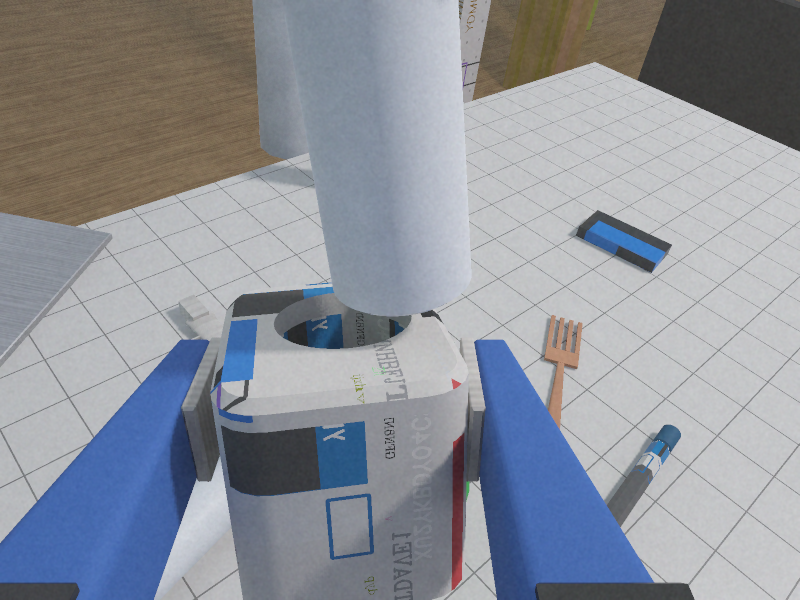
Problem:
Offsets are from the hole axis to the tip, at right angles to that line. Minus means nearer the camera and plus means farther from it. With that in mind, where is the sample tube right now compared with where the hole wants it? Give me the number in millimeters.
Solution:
-3 mm
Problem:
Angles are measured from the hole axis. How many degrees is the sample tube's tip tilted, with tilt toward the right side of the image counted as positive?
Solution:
5°
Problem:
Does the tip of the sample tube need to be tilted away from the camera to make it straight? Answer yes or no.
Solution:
no
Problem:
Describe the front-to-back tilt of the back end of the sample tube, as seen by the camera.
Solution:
Leaning toward the camera
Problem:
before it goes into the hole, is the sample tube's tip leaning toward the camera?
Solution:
no
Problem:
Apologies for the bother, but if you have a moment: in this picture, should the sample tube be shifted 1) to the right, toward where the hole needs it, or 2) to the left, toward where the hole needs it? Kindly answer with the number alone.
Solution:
2
